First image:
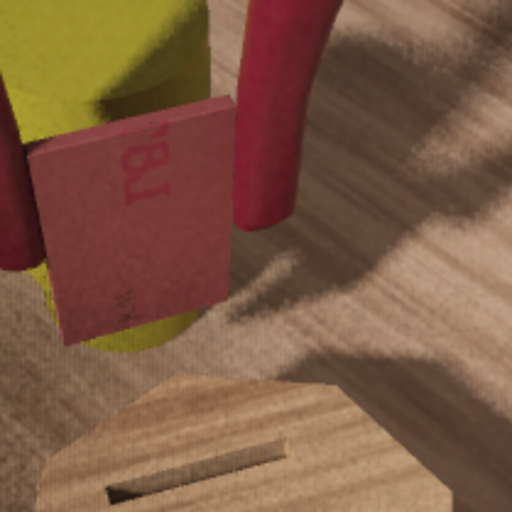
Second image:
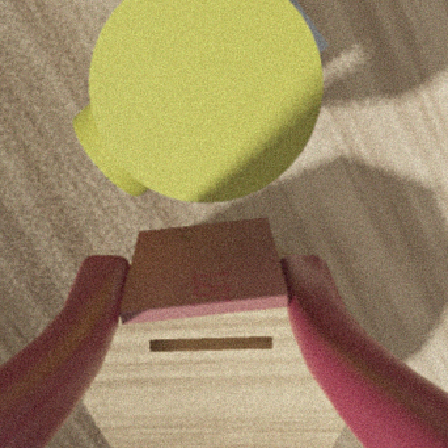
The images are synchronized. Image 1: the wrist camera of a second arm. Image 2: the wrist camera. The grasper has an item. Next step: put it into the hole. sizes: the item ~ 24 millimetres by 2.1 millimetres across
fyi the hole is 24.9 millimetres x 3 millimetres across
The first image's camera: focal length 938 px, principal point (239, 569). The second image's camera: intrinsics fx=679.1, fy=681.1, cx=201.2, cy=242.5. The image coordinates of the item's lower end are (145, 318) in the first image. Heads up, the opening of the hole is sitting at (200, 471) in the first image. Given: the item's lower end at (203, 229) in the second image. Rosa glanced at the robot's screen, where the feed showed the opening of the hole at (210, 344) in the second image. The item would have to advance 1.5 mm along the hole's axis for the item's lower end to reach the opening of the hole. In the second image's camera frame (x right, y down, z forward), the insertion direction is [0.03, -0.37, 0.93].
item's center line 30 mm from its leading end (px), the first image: (131, 138)
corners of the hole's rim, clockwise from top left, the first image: (104, 486), (286, 437), (293, 455), (110, 505)
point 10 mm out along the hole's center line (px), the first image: (197, 428)
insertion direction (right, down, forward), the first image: [-0.01, 0.42, 0.91]
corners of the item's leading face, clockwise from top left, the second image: (138, 230), (267, 216), (268, 227), (140, 241)
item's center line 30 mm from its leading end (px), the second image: (204, 303)
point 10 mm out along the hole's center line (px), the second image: (210, 371)
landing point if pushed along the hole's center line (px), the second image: (203, 226)
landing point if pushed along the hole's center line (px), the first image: (146, 325)
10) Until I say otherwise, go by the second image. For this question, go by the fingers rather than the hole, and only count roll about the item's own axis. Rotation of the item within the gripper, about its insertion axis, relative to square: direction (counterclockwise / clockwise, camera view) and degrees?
counterclockwise, 6.8°
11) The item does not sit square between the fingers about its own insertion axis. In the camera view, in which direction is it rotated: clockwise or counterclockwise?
Counterclockwise
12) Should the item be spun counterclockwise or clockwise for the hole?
Clockwise
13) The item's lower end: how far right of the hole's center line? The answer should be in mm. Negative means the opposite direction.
-3
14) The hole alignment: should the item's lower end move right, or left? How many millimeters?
right, 3 mm
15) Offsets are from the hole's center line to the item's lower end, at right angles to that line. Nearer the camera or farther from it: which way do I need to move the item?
Farther from it.
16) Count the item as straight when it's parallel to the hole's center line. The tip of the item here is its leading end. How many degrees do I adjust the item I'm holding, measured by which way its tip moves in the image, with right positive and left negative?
1.7°
